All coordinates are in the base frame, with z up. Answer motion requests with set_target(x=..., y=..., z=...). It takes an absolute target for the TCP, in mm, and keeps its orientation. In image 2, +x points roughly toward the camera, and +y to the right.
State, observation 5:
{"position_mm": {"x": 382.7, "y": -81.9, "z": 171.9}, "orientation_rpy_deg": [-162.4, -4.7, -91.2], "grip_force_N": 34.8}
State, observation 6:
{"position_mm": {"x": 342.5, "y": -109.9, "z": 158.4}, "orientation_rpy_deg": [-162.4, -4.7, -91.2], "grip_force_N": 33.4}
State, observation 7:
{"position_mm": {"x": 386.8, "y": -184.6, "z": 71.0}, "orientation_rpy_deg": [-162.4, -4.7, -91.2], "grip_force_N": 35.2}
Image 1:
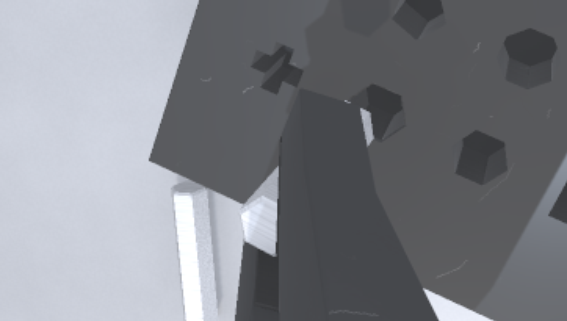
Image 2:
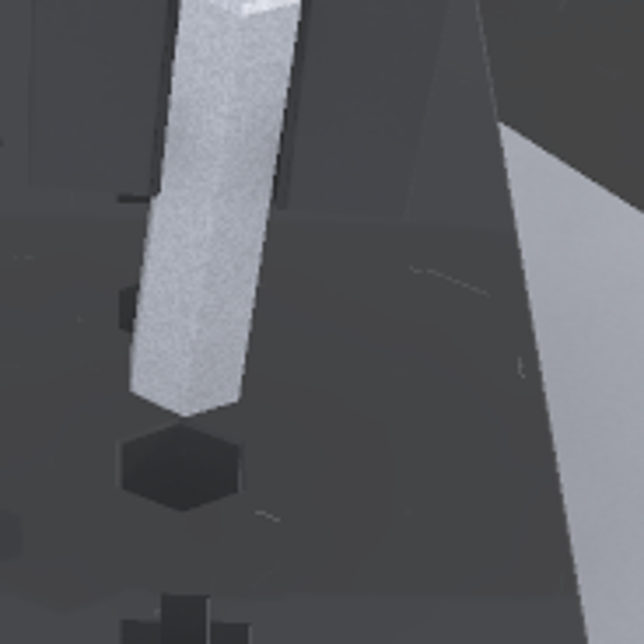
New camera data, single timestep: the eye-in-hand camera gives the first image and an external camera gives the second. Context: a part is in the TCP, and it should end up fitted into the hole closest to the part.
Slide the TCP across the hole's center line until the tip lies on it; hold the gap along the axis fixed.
set_target(x=383.8, y=-184.5, z=71.0)
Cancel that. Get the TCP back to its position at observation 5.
set_target(x=382.7, y=-81.9, z=171.9)
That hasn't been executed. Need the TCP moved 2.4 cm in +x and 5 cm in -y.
set_target(x=410.8, y=-234.6, z=71.0)
